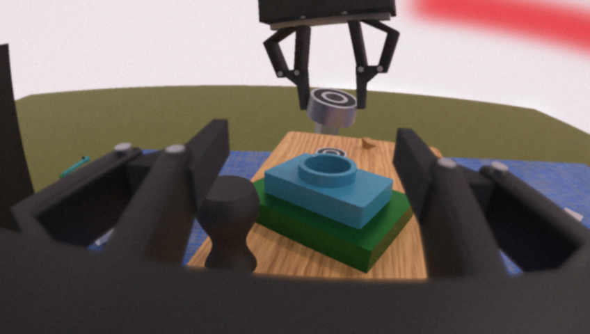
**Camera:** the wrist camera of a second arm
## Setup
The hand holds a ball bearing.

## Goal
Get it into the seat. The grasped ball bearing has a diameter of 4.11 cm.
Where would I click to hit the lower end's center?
[330, 116]

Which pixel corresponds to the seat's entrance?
[327, 163]

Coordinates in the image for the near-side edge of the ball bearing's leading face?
[329, 126]

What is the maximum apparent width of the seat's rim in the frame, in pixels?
47

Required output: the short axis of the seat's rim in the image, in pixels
18

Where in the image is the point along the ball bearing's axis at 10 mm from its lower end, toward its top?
[332, 105]

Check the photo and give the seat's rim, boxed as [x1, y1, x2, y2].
[304, 155, 351, 173]

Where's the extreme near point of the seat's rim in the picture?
[327, 173]

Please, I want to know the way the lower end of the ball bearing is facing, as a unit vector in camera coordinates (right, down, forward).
[-0.16, 0.82, 0.55]

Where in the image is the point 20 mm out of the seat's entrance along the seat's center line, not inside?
[329, 142]

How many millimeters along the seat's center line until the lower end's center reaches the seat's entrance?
44.4 mm

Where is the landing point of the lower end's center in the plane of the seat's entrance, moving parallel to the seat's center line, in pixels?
[326, 165]

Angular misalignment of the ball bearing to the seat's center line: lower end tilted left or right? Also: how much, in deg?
8° left

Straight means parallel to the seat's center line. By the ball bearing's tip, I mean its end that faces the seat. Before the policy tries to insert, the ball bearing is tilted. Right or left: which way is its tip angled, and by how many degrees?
Left, 8 degrees

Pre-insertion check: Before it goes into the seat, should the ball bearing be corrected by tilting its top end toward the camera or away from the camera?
Its top end should be tilted 10° away from the camera.

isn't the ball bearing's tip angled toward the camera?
no

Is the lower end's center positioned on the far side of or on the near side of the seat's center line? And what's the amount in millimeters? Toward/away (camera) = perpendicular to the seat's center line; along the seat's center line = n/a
Unclear from this view: somewhere between 8.0 mm to the near side and 2.0 mm to the far side. A closer look or another angle would help.
